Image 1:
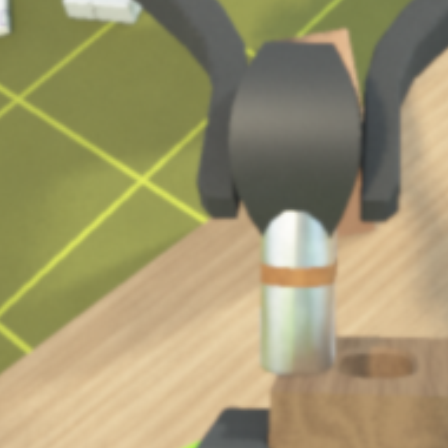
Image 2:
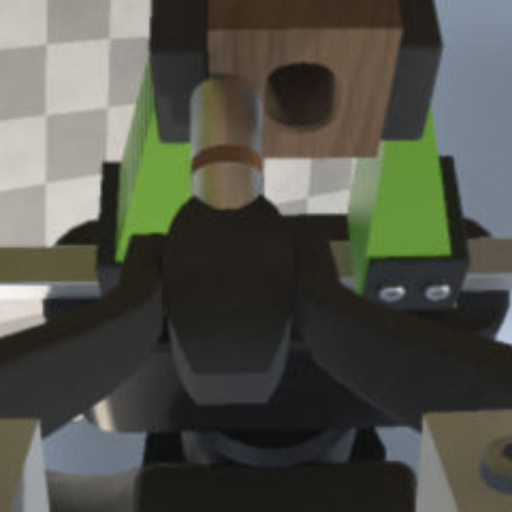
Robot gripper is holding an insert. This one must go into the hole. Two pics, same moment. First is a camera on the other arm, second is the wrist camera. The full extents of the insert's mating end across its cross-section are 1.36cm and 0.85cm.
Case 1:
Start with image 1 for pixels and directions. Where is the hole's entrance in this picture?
(376, 361)

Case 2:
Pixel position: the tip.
(298, 361)

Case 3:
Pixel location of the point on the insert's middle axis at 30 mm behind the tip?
(301, 104)

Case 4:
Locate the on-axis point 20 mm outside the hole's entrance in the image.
(379, 193)

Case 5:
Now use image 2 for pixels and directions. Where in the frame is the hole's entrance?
(300, 99)

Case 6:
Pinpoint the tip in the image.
(226, 107)

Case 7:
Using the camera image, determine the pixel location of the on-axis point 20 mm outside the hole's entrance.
(309, 243)

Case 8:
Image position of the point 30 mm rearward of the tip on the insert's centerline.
(229, 331)

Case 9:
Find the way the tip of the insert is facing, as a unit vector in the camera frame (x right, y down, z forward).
[-0.01, -0.88, 0.47]

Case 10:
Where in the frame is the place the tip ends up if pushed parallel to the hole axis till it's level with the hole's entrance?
(225, 106)

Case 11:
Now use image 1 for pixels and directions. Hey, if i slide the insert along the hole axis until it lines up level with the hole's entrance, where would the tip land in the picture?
(298, 362)

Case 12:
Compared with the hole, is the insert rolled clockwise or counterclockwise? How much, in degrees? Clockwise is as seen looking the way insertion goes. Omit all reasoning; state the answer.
0 degrees

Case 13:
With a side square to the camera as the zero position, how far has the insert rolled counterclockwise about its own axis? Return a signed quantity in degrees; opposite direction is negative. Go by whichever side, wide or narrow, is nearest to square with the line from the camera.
-5

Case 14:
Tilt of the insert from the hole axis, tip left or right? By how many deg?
0 degrees

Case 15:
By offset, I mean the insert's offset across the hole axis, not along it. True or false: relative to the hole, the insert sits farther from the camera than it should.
False

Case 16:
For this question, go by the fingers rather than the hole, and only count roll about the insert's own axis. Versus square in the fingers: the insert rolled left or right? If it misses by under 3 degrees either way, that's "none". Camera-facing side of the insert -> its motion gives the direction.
none
